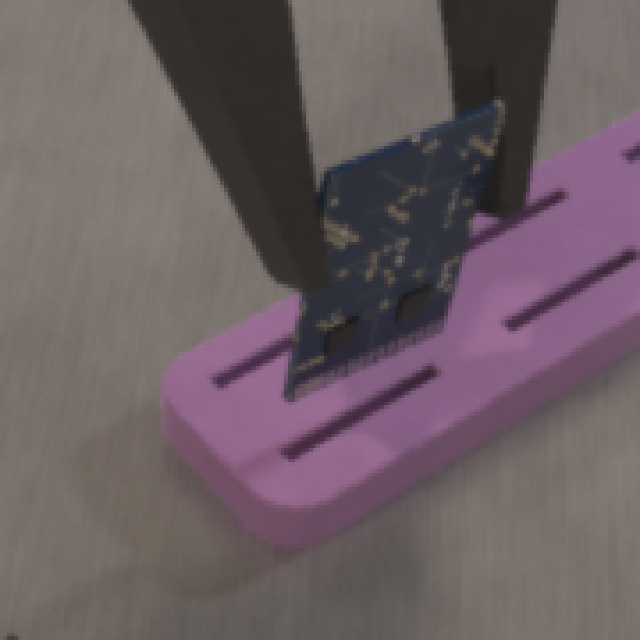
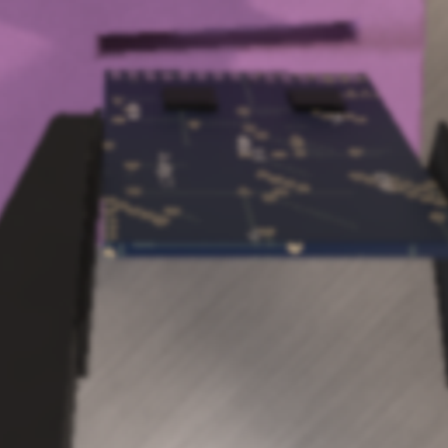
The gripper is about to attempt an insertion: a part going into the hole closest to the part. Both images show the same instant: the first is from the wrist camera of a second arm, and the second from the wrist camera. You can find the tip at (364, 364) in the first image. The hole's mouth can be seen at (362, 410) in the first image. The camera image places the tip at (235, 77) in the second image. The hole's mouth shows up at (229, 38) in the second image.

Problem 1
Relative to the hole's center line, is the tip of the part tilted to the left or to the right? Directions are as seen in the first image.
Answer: left

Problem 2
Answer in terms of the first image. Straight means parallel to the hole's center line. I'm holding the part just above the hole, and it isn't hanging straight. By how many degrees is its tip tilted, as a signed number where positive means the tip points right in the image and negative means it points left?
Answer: -5°

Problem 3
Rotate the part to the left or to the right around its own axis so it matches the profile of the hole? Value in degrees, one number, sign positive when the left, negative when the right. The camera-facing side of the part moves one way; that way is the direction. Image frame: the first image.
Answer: -4

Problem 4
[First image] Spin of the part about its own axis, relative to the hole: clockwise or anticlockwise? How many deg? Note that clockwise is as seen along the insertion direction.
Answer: 4° clockwise

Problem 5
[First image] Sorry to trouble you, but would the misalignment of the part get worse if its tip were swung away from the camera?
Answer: Yes

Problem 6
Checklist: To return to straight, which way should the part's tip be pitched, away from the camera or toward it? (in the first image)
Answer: The tip should be pitched 2° toward the camera.

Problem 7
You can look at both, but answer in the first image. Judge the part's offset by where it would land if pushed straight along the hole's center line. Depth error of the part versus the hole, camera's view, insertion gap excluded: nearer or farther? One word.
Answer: farther
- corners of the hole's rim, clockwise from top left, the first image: (281, 450), (429, 363), (440, 372), (291, 460)
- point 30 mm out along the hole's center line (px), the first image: (375, 282)
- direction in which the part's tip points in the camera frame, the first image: [-0.16, 0.56, 0.81]
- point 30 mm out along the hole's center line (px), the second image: (263, 137)
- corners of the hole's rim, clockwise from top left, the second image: (99, 35), (356, 21), (356, 41), (100, 55)
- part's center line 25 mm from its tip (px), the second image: (257, 149)
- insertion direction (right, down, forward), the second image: [-0.13, -0.34, 0.93]
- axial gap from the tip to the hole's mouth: 10.2 mm
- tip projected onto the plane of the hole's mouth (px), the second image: (225, 47)
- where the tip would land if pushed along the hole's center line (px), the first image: (360, 405)
